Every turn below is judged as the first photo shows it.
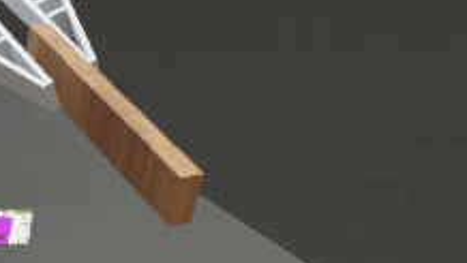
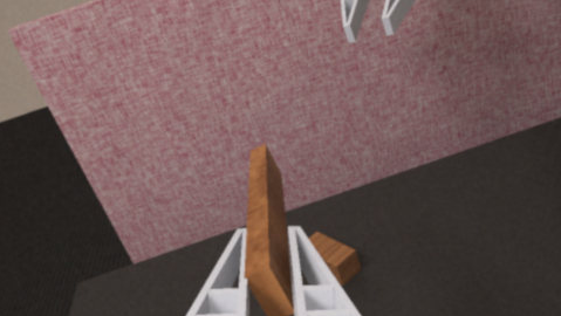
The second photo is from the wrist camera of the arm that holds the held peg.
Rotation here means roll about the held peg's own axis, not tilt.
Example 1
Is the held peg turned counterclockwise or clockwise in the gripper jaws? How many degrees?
clockwise, 24°
